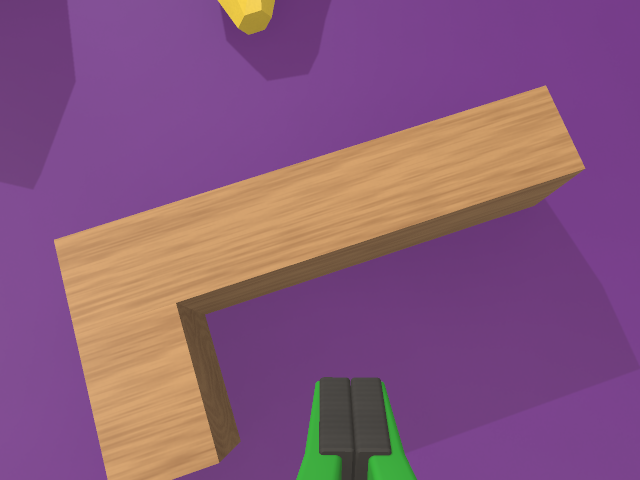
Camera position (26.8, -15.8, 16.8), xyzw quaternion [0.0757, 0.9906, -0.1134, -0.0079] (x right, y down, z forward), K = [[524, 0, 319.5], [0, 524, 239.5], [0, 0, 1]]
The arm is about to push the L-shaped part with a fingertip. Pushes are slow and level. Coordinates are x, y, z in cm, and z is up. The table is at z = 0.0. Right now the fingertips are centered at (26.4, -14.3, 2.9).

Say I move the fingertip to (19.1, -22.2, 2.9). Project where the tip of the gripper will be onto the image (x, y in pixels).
(550, 96)

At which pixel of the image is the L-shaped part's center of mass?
(290, 257)

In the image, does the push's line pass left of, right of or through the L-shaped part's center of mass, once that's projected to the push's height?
Right of it

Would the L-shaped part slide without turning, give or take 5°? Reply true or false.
false
